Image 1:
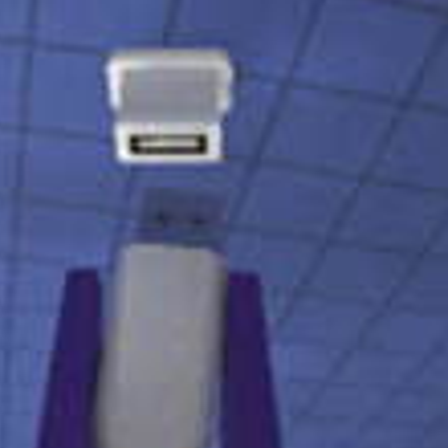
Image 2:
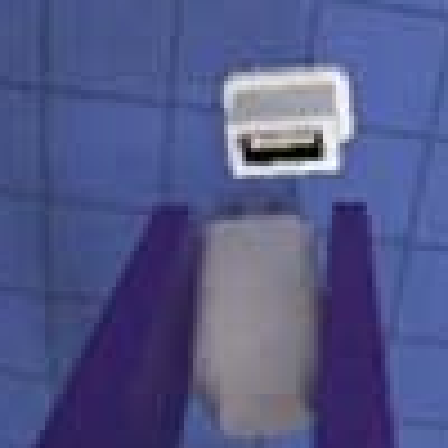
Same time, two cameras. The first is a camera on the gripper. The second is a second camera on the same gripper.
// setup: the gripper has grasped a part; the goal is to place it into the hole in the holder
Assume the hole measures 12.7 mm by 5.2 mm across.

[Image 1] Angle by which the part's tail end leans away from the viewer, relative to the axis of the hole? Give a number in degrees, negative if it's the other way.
1
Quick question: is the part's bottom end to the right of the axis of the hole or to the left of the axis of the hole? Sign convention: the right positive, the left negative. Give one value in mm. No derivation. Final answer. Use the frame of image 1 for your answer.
2.9
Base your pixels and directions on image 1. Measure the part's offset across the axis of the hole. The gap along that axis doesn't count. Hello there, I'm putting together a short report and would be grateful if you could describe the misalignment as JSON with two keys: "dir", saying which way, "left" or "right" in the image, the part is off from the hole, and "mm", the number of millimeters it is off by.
{"dir": "right", "mm": 2.9}
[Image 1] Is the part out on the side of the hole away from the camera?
No
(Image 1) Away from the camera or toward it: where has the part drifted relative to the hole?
Toward it
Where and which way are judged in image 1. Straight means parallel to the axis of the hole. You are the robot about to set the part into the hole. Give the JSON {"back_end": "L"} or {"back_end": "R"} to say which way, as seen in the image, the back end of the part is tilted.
{"back_end": "L"}
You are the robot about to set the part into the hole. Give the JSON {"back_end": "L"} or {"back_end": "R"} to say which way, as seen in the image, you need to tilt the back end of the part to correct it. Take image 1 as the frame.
{"back_end": "R"}
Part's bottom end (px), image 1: (184, 197)
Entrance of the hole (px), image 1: (167, 144)
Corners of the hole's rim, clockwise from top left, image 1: (127, 133), (207, 133), (207, 154), (129, 154)
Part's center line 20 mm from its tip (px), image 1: (167, 312)
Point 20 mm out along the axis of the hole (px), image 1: (163, 246)
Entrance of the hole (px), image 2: (282, 148)
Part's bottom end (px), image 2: (258, 200)
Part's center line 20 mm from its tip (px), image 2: (259, 281)
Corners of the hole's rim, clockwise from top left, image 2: (239, 136), (322, 131), (325, 160), (243, 166)
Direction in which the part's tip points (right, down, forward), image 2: [-0.13, -0.49, 0.86]
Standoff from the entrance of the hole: 12.1 mm
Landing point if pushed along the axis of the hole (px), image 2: (264, 159)
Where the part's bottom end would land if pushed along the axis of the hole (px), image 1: (186, 137)
